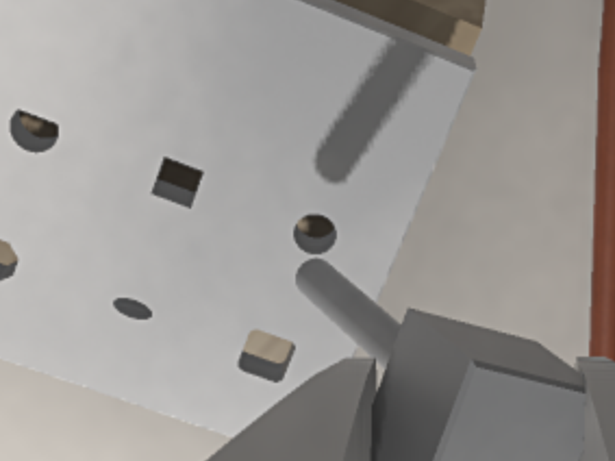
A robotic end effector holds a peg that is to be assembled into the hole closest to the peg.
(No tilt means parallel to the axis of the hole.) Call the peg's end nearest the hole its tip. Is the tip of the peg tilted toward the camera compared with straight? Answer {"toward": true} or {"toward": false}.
{"toward": false}
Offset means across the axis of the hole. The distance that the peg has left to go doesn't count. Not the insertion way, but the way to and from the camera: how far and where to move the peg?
1 mm closer to the camera
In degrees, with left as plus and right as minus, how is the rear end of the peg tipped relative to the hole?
-21.2°
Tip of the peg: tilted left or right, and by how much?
Left by 21.2°
